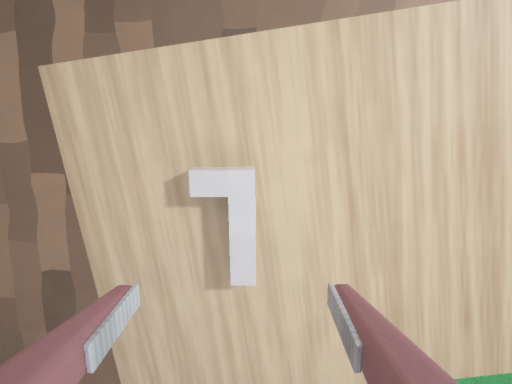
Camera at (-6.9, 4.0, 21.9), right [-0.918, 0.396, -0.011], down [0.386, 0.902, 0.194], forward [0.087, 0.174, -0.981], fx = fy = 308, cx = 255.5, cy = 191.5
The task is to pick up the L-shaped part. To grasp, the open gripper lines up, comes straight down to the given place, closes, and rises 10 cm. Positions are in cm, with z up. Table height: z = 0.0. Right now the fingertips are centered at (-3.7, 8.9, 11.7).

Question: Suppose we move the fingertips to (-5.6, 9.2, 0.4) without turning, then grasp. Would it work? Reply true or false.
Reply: true
